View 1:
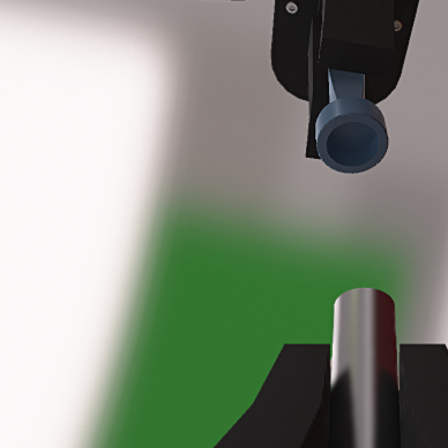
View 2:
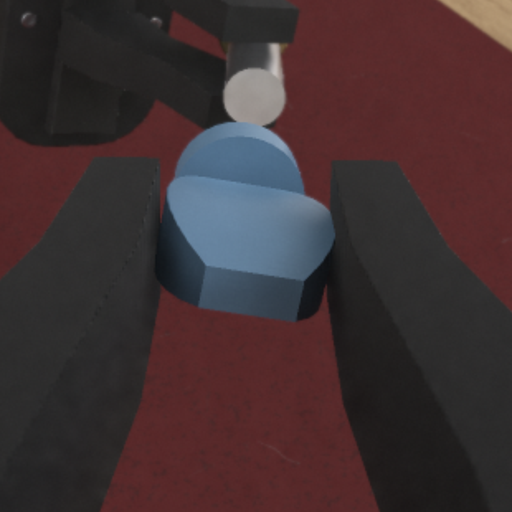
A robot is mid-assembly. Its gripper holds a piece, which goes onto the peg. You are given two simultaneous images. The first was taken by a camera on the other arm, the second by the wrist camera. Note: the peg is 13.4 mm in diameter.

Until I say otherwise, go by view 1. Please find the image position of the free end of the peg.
(364, 307)
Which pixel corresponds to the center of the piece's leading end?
(352, 144)
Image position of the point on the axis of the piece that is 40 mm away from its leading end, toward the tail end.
(343, 73)
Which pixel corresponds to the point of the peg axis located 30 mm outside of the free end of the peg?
(364, 215)
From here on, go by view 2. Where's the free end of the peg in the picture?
(254, 97)
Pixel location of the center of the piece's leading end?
(236, 181)
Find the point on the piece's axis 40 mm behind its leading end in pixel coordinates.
(251, 293)
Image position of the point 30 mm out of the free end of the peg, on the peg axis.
(254, 148)
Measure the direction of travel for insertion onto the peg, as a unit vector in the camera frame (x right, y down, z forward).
[0.00, -0.27, 0.96]
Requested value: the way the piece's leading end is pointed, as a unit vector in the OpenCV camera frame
[-0.06, -0.19, 0.98]
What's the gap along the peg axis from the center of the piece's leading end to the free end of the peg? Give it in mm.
55 mm
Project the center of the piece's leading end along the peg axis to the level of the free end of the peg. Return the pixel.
(240, 80)
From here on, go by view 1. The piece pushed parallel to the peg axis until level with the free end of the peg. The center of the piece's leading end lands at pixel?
(349, 296)
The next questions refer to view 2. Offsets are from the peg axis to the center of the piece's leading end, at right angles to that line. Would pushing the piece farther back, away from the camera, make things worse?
No
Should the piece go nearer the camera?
No
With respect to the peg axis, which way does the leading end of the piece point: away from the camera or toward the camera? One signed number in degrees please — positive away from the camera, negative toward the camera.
4.4
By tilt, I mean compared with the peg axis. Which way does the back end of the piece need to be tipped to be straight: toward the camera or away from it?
The back end needs to be tipped away from the camera.
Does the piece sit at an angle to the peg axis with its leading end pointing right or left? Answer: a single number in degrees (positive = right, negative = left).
-3.2
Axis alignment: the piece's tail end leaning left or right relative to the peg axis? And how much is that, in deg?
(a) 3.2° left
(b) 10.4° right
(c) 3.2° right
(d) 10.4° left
c
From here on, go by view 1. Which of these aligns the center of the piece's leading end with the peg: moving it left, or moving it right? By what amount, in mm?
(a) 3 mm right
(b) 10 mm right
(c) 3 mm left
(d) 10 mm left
a
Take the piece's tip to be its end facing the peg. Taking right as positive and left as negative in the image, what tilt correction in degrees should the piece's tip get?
-4.9°
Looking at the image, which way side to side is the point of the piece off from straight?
Right
